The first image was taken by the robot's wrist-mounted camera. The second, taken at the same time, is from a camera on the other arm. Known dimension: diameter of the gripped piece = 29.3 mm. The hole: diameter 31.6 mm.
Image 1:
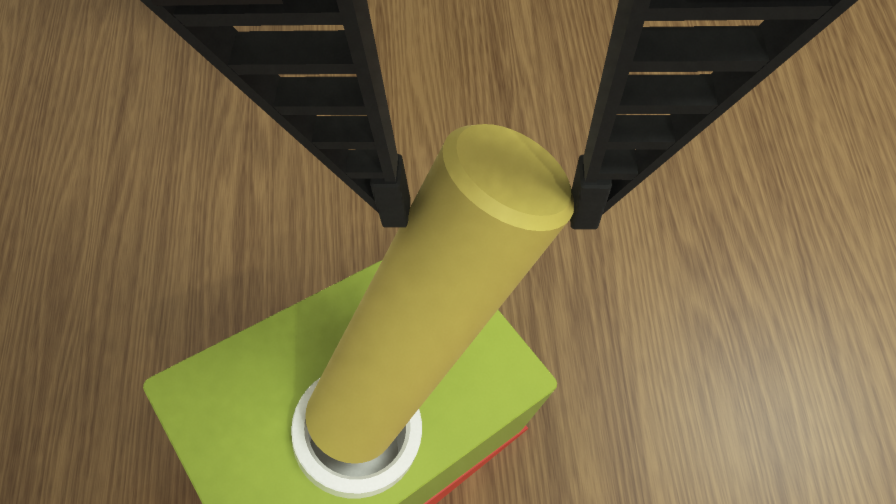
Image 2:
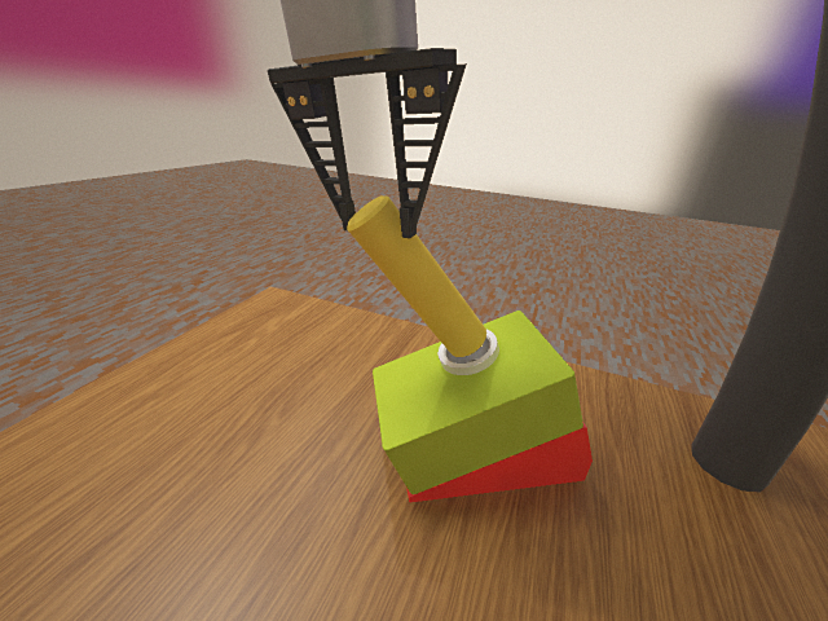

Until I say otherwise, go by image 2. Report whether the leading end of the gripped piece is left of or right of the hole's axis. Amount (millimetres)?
2.4 mm right
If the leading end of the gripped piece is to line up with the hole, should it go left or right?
left
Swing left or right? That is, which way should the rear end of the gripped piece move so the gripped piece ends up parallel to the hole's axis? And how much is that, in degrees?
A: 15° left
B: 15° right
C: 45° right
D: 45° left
B
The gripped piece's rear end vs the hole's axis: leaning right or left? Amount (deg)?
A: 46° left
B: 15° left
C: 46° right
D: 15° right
B
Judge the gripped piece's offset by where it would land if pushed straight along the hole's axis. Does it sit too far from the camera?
No.
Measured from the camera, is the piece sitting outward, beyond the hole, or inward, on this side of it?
Inward
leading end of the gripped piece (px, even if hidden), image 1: (349, 421)
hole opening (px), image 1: (358, 425)
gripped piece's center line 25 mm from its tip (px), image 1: (374, 382)
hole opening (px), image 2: (466, 346)
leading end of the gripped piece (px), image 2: (469, 342)
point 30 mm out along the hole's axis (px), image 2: (454, 312)
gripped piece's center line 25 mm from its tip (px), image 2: (449, 317)
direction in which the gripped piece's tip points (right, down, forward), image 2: [0.57, 0.68, 0.45]
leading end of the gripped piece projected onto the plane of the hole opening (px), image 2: (470, 346)
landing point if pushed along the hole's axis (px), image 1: (349, 425)
